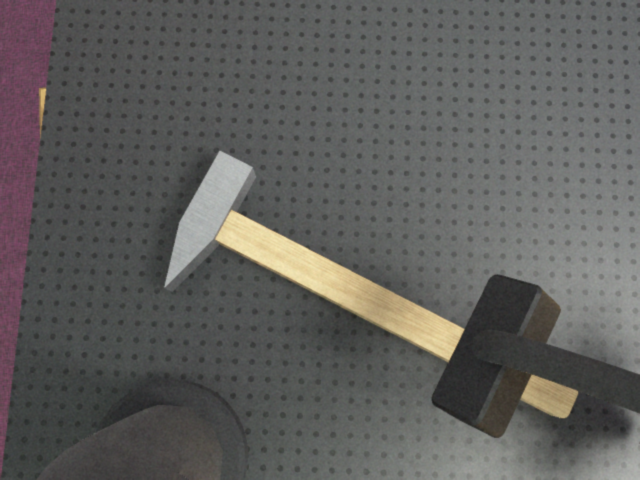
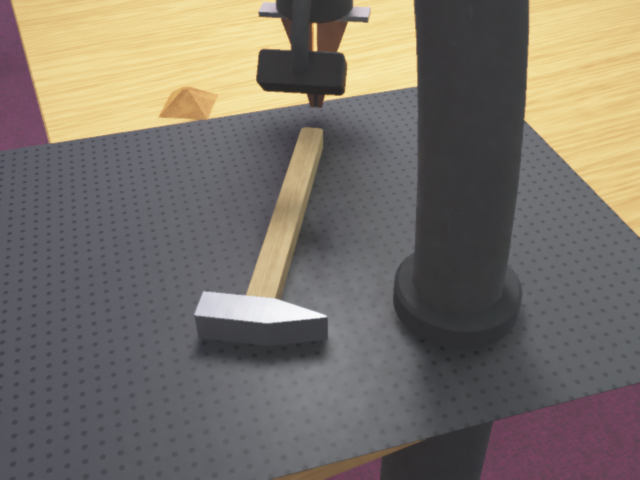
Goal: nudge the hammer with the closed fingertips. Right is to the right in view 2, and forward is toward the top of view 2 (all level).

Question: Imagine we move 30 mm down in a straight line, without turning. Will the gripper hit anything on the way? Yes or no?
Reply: Yes
